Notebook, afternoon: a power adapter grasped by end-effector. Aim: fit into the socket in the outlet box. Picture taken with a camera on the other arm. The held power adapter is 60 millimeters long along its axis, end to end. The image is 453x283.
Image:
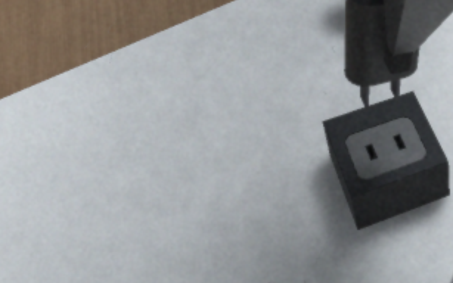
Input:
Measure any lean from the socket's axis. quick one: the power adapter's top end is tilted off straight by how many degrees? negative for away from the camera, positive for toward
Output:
-2°
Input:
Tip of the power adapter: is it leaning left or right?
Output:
Left.
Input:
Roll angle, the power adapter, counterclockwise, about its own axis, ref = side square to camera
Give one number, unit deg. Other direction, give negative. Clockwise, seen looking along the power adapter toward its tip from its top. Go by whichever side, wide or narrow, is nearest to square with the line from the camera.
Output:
23
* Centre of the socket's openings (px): (385, 146)
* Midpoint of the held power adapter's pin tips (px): (379, 97)
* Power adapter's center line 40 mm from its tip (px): (384, 24)
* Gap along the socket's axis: 33.8 mm
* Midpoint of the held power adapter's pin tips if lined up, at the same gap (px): (378, 97)
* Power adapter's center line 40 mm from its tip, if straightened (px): (370, 28)
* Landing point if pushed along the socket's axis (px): (385, 147)
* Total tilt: 8°
